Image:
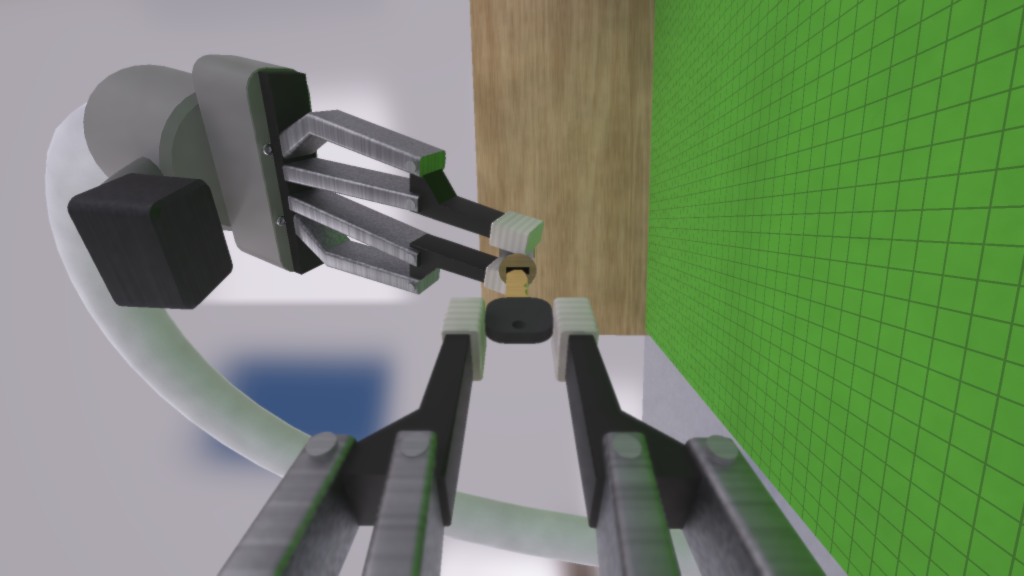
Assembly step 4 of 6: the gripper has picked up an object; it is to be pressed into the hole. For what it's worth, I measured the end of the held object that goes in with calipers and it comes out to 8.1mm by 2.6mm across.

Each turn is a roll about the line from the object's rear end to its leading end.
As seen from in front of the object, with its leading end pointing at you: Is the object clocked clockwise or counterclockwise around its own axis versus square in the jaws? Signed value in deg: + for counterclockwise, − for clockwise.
0
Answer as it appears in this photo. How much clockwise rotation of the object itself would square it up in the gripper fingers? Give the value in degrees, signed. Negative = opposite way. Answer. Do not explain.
0
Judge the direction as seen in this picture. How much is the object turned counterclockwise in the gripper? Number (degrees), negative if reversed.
0
